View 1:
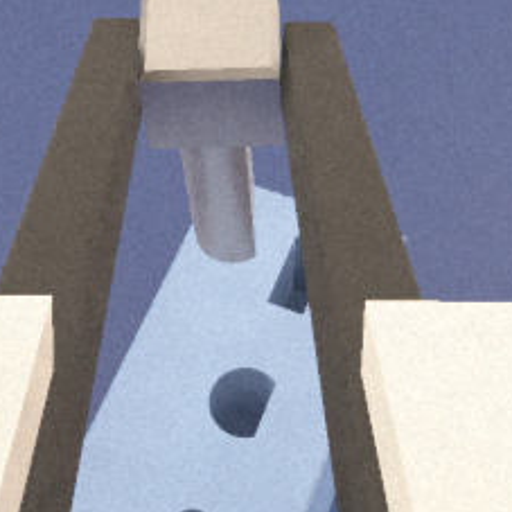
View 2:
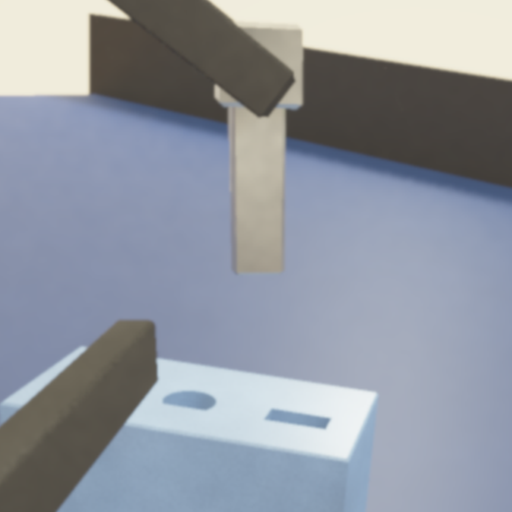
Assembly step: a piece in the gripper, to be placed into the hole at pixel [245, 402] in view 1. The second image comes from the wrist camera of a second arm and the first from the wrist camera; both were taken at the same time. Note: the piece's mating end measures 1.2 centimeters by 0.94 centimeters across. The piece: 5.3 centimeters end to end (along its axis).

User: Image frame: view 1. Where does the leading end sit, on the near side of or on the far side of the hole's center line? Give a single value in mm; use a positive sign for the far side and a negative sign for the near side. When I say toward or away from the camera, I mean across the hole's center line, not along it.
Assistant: 14.1

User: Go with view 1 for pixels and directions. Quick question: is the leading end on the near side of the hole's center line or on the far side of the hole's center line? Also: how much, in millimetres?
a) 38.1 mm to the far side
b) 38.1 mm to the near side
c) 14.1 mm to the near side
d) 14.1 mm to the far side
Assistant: d

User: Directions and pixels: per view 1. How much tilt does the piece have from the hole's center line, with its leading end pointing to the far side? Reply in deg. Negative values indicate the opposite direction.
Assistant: 3

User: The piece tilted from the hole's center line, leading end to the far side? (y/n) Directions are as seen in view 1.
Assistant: Yes

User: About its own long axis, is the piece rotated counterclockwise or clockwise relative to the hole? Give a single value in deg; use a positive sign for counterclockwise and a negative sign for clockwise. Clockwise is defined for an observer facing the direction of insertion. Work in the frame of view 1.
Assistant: 22

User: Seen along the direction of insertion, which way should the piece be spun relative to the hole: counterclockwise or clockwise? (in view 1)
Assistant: It should be spun clockwise.

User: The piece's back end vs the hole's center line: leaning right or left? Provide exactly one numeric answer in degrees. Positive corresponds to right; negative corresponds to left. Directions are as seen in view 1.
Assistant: -3

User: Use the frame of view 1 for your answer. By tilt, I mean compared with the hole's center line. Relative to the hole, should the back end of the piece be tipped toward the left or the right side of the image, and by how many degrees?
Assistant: Toward the right side, 3 degrees
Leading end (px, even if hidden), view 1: (233, 230)
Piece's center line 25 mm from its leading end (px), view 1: (223, 144)
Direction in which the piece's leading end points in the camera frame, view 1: [0.05, 0.60, 0.80]
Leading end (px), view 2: (258, 272)
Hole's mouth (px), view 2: (189, 401)
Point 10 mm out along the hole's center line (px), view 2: (191, 361)
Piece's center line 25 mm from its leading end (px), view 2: (257, 160)
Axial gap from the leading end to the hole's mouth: 31.2 mm
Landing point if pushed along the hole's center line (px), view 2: (250, 398)
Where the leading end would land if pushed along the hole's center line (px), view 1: (235, 324)
